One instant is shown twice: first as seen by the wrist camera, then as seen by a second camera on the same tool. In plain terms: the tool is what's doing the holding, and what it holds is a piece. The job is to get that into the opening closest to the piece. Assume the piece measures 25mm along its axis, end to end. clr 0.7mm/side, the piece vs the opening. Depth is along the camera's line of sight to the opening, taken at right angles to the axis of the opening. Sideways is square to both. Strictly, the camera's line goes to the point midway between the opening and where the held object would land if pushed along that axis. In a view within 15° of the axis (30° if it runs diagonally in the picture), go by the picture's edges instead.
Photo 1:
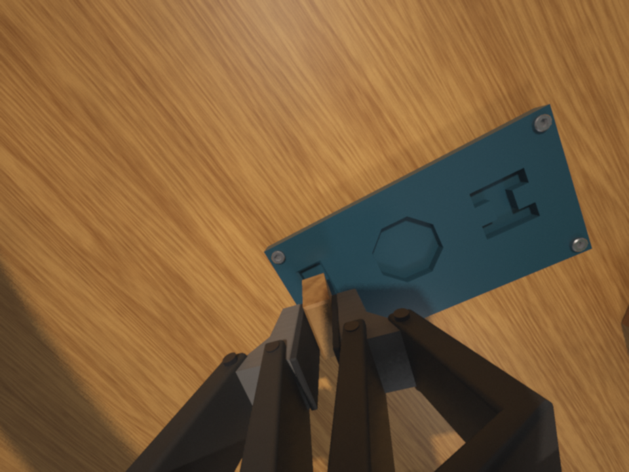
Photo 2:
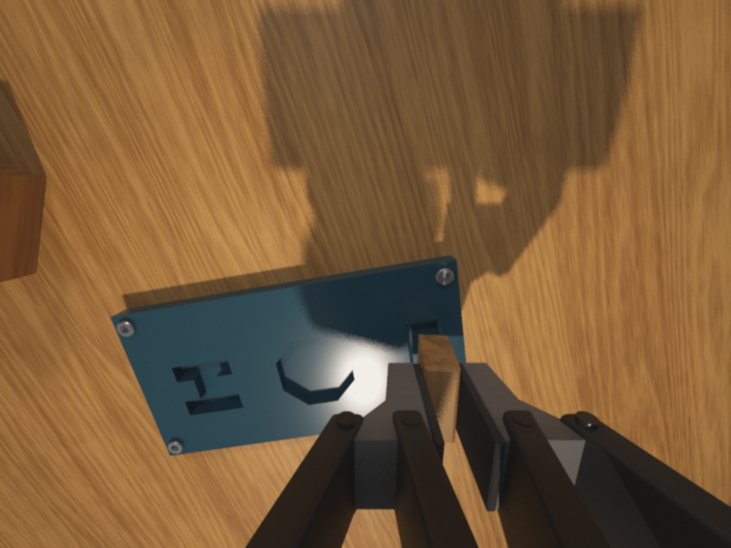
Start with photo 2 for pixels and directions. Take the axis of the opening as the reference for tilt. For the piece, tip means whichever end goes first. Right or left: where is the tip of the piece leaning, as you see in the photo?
right
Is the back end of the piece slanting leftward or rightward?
It slants leftward.
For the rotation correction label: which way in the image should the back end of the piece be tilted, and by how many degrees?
Right, 4°
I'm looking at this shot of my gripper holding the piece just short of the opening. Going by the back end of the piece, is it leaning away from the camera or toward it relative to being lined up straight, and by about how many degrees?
Toward the camera, 5°
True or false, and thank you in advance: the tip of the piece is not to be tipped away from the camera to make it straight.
True
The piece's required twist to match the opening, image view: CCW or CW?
CCW
